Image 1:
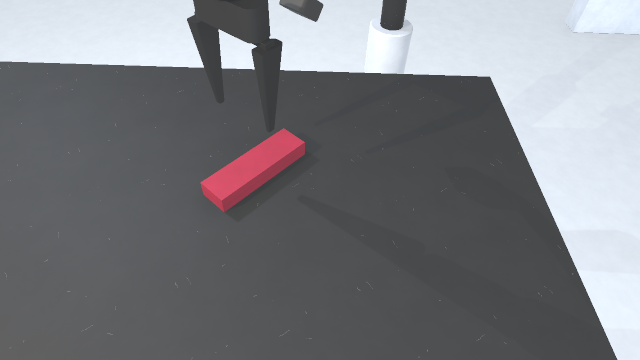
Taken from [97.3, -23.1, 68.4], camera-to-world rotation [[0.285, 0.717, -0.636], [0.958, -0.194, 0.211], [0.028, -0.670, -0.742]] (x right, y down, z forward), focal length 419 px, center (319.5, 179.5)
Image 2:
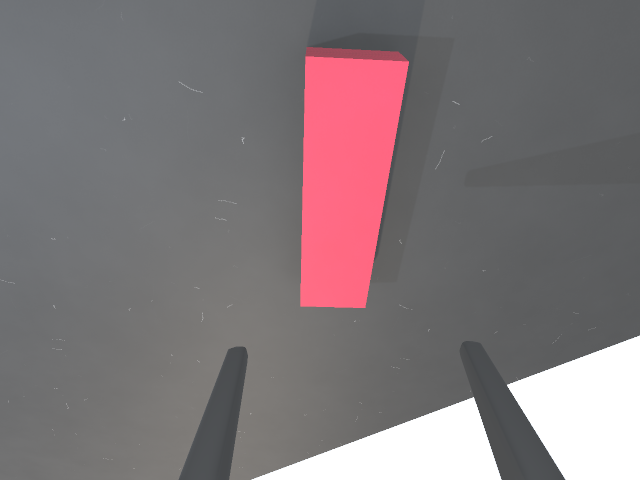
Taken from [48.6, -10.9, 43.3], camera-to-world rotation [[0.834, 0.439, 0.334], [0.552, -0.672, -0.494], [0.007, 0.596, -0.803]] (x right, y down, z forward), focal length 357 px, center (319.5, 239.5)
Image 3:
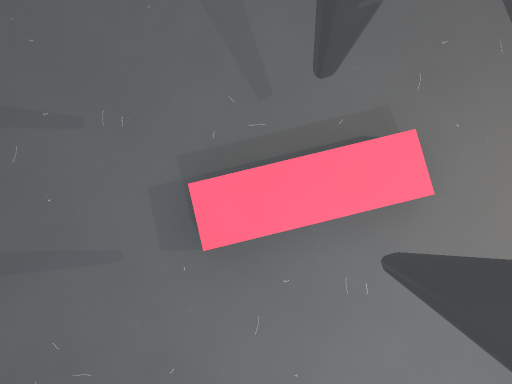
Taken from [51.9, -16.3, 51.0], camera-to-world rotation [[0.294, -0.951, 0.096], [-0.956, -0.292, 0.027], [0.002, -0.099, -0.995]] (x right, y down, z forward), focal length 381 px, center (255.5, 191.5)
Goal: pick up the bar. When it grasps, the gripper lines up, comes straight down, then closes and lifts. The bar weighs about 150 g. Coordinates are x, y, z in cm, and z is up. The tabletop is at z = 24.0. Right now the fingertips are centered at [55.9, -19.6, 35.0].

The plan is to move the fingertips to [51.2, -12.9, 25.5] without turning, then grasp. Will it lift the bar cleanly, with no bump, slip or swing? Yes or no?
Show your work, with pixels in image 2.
Open fingertips: [253, 63] and [429, 57]
Their height above the table: 1.5 cm
Way in: clear.
The fingers overlap it by 1.0 cm from their tips.
Width at the pads: 4.4 cm
Once gripped, the pads press on it head-on.
Weight: about 150 g
Center of mass: [341, 200], 7.5 cm horizontally from the middle of where it's gripped
The pads can hold that.
Answer: Yes

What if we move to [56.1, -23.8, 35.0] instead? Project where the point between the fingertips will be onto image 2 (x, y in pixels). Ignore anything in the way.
[300, 401]

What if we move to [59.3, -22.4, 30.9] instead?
[365, 332]

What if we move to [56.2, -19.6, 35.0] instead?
[360, 352]

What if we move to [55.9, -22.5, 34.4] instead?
[312, 372]

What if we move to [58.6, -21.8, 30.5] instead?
[363, 317]

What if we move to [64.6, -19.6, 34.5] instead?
[501, 402]

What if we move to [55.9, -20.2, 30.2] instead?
[338, 273]

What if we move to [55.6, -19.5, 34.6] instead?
[347, 334]
